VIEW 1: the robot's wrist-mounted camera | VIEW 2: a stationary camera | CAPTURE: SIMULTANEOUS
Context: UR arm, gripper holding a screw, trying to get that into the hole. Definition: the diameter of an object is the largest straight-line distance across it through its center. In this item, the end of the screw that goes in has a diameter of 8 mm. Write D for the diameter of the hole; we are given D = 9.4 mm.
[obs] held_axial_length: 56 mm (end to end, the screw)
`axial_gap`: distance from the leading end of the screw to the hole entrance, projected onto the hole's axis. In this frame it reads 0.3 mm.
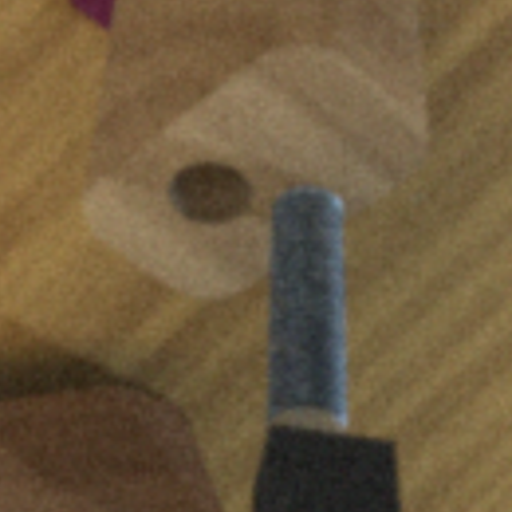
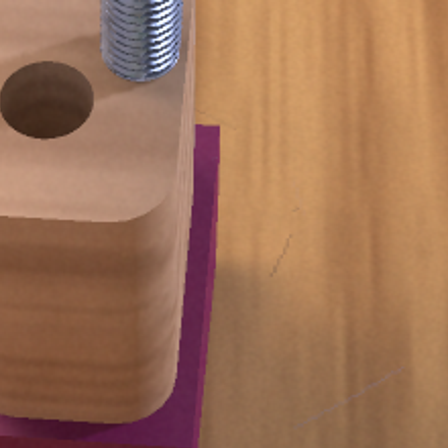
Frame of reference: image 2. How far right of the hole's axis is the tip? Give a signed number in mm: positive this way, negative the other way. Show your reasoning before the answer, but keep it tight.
Tip at (140, 51), hole at (46, 99)
Gap along the axis ≈ 0.3 mm
Pushed straight in, it lands at (140, 53)
Its miss has a component of 95.8 px right
Scale that way ≈ 10.18 px/mm
Offset = 95.8 / 10.18 = 9.4 mm
So: 9.4
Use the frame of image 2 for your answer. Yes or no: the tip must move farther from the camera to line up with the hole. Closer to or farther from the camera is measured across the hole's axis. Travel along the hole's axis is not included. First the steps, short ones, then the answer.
Image 2: tip at (140, 51), hole at (46, 99)
Image 1: tip at (306, 208), hole at (210, 193)
Let g be the gap along the axis, d the offset away from image 2's camera, and s the offset to the right in image 2
s ≈ 9.4 mm
In image 2 it looks 4.1 mm out along the axis: 0.59 g + 0.81 d - 0.02 s = 4.1
In image 1 it looks 1.0 mm out along the axis: 0.69 g - 0.6 d + 0.41 s = 1.0
Solving: g = 0.3 mm, d = 5.1 mm
So: No
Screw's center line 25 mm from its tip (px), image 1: (306, 395)
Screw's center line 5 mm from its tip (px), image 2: (141, 21)
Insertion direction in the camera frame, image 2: [0.04, 0.48, 0.88]
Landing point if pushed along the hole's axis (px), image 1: (306, 206)
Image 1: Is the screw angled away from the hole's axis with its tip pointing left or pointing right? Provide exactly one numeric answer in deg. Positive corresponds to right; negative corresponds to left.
0
